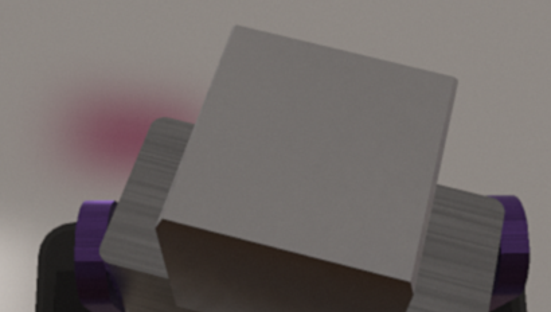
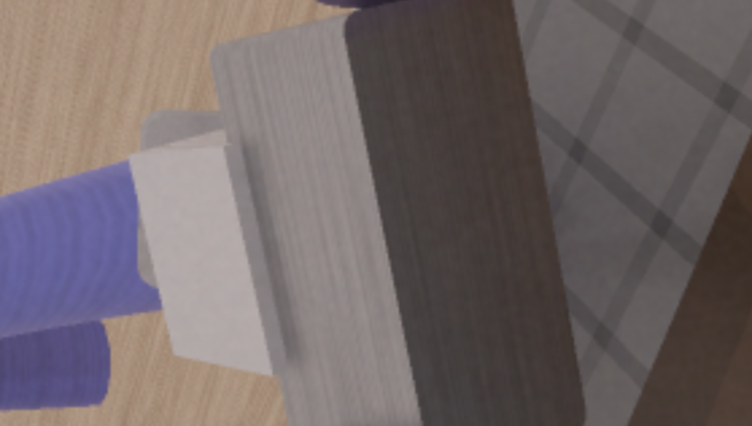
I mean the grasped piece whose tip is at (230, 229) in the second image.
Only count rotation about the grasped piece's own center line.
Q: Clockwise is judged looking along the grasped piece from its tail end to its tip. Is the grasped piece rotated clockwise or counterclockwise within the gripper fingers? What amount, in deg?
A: counterclockwise, 17°

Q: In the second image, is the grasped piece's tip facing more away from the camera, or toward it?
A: away
